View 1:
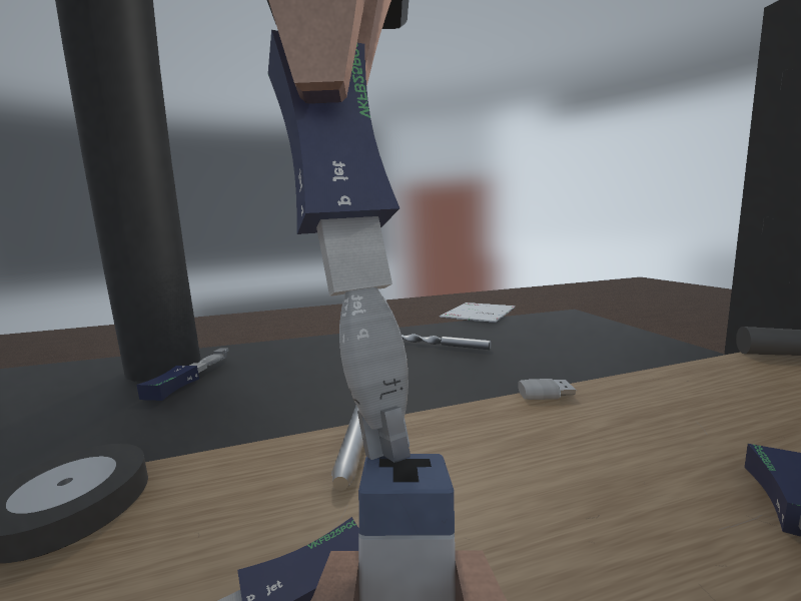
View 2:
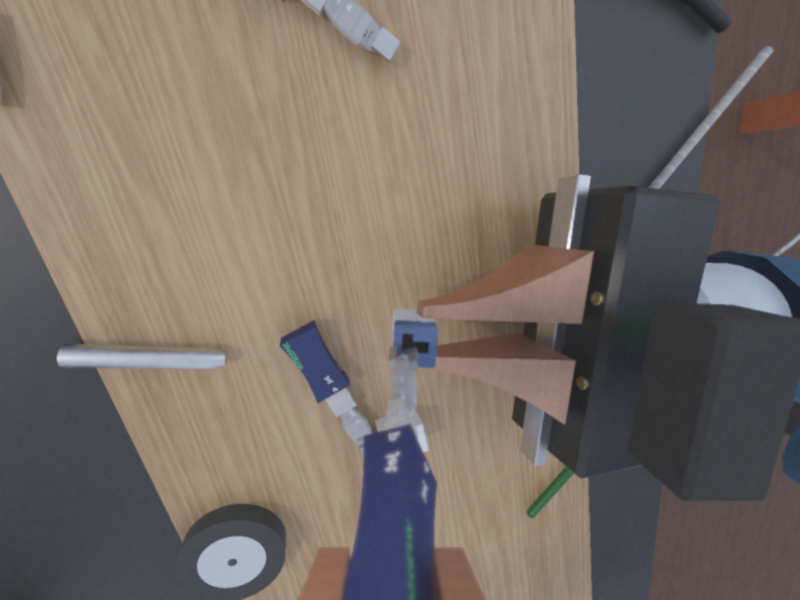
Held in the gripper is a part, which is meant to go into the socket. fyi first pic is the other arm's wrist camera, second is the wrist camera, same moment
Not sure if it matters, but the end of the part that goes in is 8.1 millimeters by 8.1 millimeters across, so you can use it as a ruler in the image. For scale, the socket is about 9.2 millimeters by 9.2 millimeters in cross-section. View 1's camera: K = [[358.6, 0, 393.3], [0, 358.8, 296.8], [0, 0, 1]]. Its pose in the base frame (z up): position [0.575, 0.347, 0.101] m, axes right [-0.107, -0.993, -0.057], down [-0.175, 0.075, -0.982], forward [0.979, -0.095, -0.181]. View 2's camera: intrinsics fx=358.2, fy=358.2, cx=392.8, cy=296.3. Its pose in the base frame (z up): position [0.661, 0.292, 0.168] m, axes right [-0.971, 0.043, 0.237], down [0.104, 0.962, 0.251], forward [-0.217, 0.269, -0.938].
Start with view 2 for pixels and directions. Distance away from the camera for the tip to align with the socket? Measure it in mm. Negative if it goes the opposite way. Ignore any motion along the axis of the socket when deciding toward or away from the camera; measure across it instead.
-1
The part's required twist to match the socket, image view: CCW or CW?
CW
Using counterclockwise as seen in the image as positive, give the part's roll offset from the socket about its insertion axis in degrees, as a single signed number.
23.7
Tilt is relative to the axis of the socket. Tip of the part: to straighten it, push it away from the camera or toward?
Away
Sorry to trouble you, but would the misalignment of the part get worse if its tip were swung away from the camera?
No
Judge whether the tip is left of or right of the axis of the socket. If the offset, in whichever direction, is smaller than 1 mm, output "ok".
left
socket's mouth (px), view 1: (405, 469)
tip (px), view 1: (393, 454)
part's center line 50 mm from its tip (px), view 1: (342, 193)
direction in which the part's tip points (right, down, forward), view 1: [0.20, 0.97, -0.10]
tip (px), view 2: (405, 353)
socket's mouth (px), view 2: (415, 347)
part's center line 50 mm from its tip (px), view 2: (400, 482)
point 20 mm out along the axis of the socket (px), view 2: (420, 371)
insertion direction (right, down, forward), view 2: [-0.02, -0.20, 0.98]
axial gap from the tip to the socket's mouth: 1 mm
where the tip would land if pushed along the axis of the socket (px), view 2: (405, 352)
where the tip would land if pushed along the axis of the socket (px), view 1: (394, 462)
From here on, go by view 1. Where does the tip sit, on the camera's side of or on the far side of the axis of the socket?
far side
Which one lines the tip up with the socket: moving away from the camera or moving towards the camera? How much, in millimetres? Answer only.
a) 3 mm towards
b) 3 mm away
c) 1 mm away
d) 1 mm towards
a
